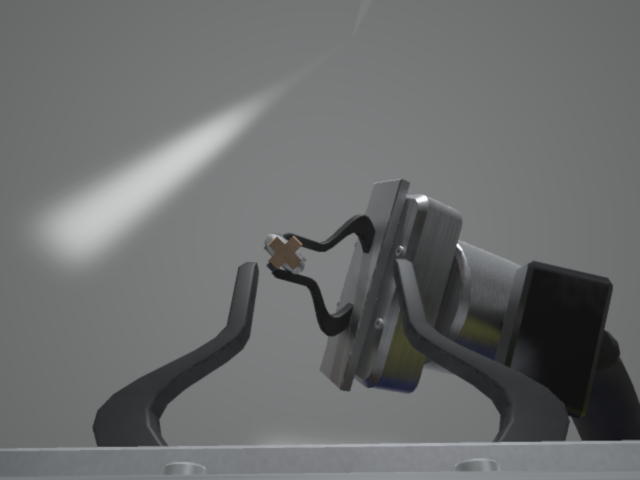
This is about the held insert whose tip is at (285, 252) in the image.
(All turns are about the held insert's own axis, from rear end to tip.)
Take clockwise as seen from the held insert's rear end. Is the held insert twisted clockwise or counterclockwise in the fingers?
counterclockwise
